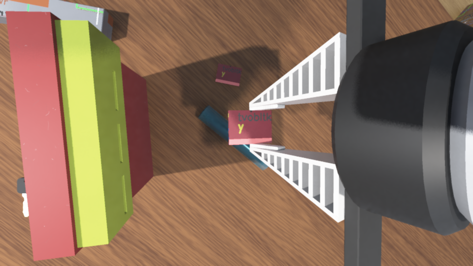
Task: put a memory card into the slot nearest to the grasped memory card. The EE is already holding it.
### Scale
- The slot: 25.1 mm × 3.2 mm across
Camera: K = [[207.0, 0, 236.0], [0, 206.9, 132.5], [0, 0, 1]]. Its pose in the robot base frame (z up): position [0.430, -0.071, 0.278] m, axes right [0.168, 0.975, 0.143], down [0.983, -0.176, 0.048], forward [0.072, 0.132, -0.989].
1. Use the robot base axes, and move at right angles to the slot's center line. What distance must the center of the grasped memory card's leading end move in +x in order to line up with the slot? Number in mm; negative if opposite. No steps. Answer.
6.1
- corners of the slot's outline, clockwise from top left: [117, 124], [119, 124], [122, 161], [120, 162]
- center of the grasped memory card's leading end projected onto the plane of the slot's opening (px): [118, 134]
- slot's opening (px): [120, 143]
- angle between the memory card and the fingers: 70 deg

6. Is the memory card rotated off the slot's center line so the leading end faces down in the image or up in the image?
up

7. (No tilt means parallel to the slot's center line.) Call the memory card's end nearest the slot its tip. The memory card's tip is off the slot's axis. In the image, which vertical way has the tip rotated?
Up
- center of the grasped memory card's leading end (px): [228, 127]
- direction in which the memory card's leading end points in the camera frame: [-0.97, 0.03, -0.23]
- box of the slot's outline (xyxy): [117, 124, 122, 162]

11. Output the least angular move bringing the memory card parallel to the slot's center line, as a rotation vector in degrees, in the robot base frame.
[5, -1, 2]

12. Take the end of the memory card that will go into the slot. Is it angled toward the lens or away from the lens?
Toward the lens

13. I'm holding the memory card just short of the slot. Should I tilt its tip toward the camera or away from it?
Away from the camera.

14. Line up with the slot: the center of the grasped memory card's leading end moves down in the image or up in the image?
down
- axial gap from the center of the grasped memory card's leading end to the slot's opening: 71.9 mm

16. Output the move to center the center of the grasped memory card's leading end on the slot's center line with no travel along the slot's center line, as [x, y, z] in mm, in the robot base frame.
[6.1, -0.7, -0.3]
